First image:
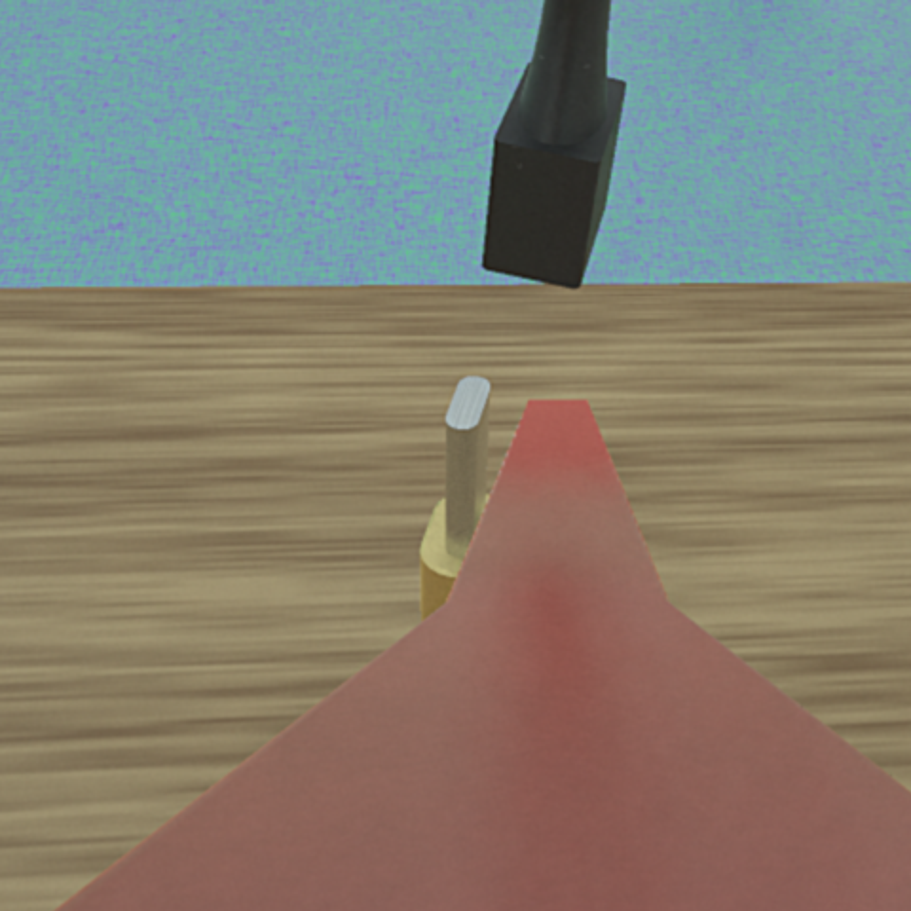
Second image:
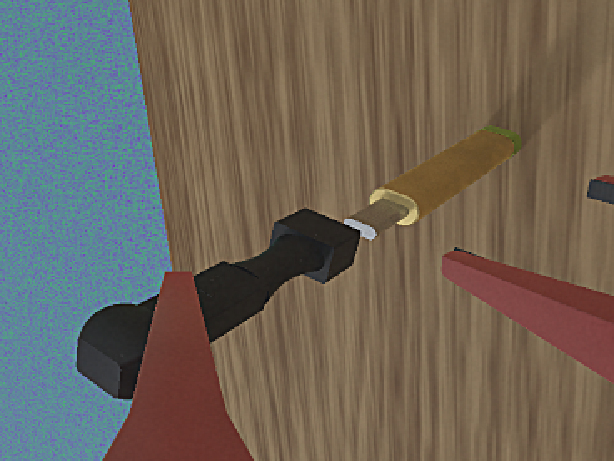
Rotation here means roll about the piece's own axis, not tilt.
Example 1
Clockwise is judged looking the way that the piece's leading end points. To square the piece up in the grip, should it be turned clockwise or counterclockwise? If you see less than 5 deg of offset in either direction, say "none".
none
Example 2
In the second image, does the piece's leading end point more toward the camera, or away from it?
Away
